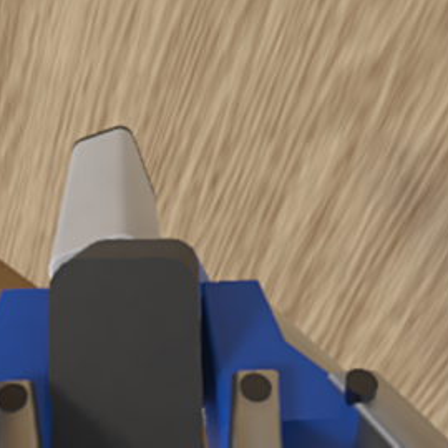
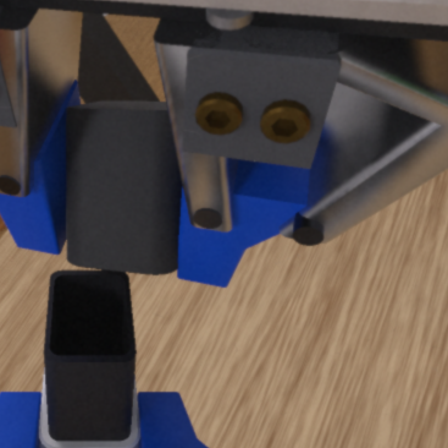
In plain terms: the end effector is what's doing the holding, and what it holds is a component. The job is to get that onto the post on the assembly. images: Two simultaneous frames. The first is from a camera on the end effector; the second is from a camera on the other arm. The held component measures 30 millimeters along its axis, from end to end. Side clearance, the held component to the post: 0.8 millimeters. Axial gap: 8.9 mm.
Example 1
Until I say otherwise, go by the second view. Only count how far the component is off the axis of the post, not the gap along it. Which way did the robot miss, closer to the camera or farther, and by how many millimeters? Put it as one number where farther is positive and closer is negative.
+11.0 mm

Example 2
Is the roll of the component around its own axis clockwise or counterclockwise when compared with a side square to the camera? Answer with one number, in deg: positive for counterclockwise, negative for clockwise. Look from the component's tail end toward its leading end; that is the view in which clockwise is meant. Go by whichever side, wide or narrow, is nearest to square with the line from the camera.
-13

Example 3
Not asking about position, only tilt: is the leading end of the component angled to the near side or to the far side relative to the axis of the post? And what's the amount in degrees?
near side, 19°

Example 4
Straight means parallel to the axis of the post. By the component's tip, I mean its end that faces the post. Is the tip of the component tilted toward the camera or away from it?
toward

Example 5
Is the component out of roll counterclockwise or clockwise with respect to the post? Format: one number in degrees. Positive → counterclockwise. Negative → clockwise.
-18

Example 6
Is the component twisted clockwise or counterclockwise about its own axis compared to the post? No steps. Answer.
clockwise

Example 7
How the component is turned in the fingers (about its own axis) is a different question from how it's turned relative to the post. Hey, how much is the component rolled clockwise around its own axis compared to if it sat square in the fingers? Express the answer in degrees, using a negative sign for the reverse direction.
+1
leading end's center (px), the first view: (139, 327)
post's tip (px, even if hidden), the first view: (110, 365)
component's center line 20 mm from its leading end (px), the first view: (130, 354)
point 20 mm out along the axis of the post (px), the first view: (109, 432)
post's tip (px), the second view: (89, 311)
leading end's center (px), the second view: (134, 247)
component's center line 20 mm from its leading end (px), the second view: (136, 154)
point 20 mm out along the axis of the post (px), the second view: (90, 232)
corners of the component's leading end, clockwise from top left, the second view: (59, 265), (104, 224), (195, 232), (174, 278)
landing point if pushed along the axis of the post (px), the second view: (132, 279)
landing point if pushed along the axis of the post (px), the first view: (138, 304)

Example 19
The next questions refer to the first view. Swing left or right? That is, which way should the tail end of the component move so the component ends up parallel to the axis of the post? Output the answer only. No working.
right
